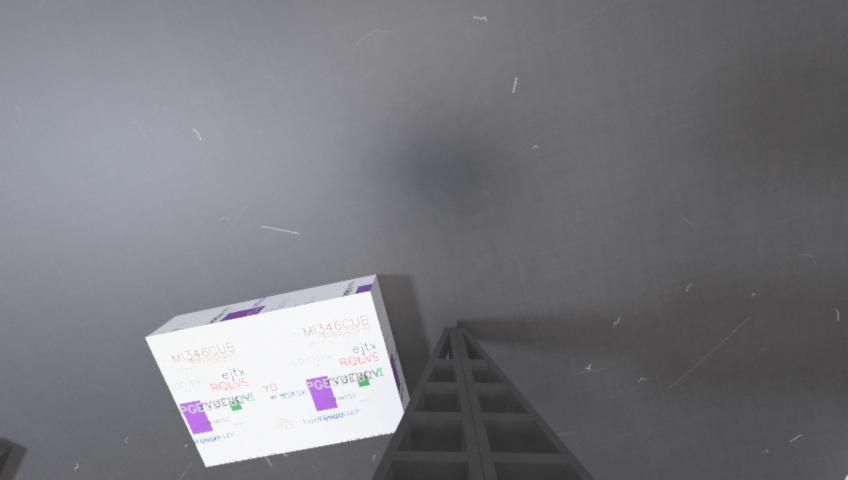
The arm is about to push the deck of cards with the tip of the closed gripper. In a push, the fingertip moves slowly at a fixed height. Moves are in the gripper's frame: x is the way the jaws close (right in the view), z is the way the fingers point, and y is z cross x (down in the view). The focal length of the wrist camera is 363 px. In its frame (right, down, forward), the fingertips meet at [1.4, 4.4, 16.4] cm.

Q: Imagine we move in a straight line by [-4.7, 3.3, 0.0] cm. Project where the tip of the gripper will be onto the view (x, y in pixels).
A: [352, 396]

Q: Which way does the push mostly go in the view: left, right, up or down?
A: left

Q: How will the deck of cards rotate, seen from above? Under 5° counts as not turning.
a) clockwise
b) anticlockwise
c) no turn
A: a

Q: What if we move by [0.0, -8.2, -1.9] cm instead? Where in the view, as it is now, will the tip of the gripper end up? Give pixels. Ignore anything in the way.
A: [469, 150]
